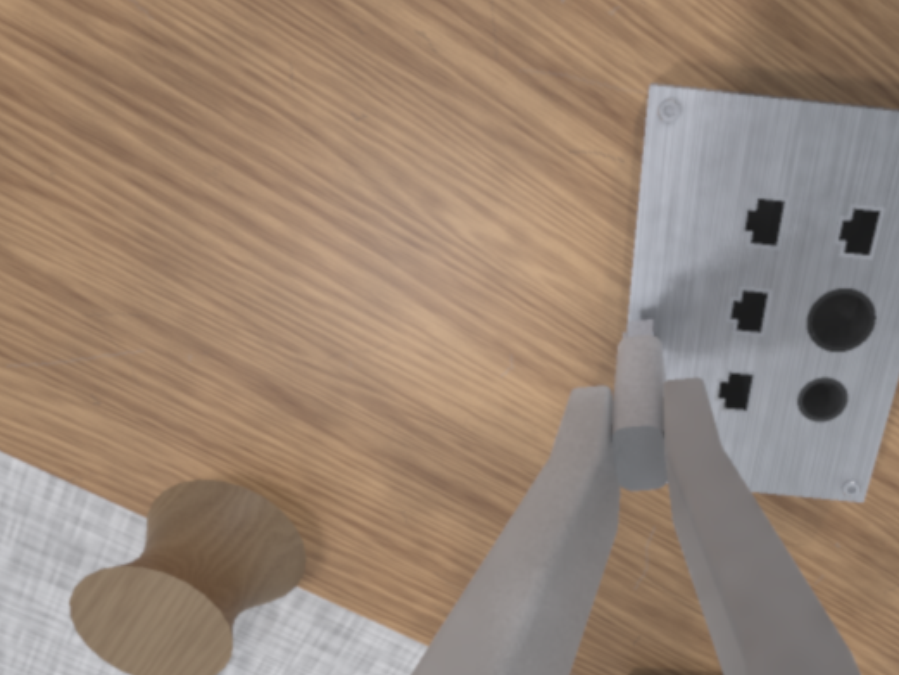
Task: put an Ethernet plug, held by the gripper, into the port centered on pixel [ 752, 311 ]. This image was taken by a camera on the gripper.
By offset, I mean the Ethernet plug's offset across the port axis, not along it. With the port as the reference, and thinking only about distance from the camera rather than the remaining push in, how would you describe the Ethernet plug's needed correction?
Closer to the camera

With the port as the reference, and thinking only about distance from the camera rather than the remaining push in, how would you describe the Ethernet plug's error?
Further from the camera than the target

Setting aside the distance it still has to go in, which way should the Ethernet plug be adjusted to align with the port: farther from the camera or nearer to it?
Nearer

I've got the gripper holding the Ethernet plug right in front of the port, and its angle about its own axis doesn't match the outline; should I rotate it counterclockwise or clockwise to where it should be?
Rotate it 12° clockwise.

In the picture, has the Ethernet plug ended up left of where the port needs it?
Yes

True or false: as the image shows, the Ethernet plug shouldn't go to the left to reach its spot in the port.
True

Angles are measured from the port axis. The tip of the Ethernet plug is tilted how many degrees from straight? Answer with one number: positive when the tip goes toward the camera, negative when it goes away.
+6°

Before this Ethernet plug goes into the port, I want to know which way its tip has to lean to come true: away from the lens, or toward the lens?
Away from the lens

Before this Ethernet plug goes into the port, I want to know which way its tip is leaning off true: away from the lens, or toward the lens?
Toward the lens
